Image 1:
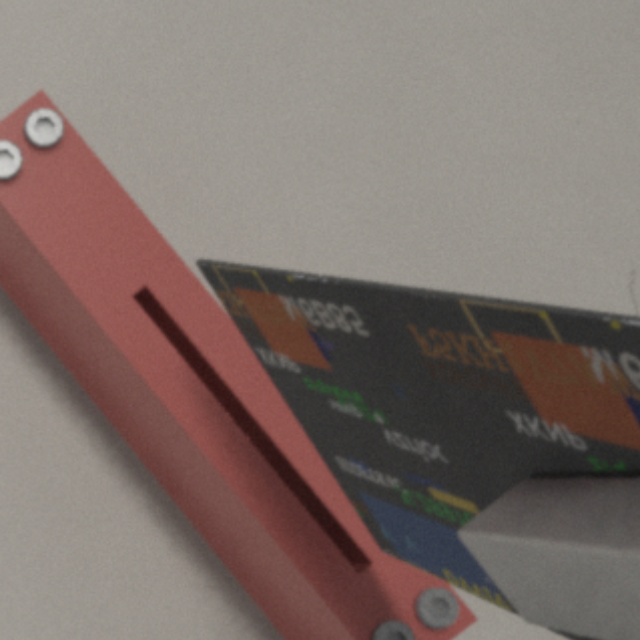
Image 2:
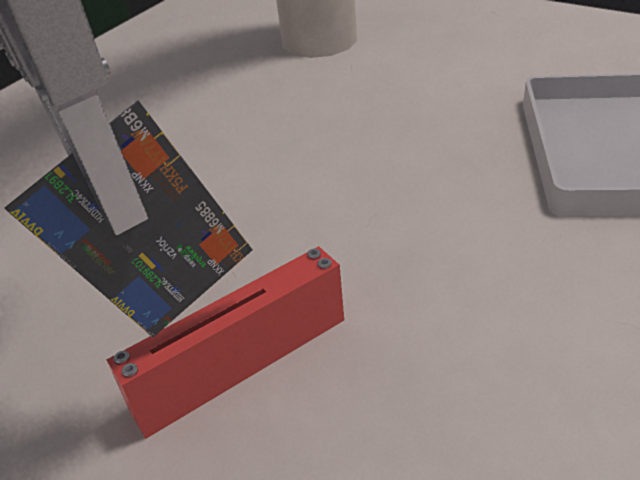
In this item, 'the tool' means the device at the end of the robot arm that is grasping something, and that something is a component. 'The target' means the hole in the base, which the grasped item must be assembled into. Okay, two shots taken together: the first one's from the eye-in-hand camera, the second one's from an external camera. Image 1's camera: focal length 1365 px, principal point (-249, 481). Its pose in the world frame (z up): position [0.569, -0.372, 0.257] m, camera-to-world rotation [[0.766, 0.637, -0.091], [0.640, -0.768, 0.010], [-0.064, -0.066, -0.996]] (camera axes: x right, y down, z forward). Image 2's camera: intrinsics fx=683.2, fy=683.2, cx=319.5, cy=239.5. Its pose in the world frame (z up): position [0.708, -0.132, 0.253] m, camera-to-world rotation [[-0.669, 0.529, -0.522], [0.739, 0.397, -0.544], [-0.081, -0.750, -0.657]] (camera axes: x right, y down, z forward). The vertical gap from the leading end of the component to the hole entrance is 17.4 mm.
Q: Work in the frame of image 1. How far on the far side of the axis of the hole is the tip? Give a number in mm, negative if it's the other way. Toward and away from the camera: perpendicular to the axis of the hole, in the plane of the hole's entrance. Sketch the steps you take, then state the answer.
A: Image 1: tip at (293, 410), hole at (251, 428)
Image 2: tip at (203, 292), hole at (209, 319)
Let g be the gap along the axis, d the offset away from image 1's camera, and s the offset downward in image 1
s ≈ -0.5 mm
In image 1 it looks 6.2 mm out along the axis: 0.3 g + 0.95 d = 6.2
In image 2 it looks 11.3 mm out along the axis: 0.7 g - 0.72 d + 0.01 s = 11.3
Solving: g = 17.3 mm, d = 1.1 mm
So: 1.1

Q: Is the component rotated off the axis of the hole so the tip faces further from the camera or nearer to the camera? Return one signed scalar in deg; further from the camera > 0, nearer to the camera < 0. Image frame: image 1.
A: -5
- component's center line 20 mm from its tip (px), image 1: (370, 435)
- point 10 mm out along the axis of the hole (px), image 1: (271, 421)
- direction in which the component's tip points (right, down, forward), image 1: [-0.12, -0.22, 0.97]
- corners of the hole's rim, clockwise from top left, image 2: (149, 350), (263, 288), (266, 291), (152, 354)
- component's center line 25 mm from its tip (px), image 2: (171, 259)
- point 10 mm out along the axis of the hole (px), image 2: (205, 303)
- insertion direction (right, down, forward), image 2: [0.08, 0.75, 0.66]
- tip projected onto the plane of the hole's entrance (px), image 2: (211, 321)
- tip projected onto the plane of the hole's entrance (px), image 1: (256, 422)
